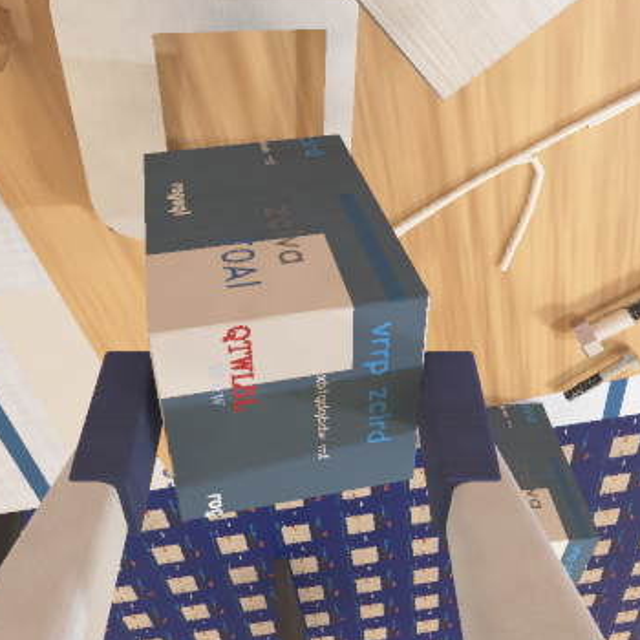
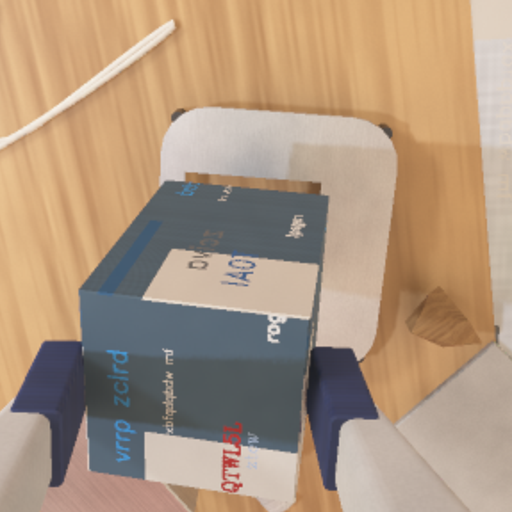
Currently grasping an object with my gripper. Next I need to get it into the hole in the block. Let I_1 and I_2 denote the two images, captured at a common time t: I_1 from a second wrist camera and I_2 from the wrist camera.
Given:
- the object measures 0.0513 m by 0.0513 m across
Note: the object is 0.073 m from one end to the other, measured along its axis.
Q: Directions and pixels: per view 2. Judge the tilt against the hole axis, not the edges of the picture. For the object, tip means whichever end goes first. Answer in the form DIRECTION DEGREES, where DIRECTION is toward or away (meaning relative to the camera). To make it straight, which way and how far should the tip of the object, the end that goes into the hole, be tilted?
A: away 6
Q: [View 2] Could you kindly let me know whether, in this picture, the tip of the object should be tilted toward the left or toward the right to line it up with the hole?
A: The tip should be tilted toward the left.
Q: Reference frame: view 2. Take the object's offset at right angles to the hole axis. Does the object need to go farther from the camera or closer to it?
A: Farther from the camera, by 10 mm.
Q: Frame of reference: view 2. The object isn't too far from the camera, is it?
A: No, it isn't.
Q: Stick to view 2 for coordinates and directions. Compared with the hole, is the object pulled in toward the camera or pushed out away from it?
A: Pulled in
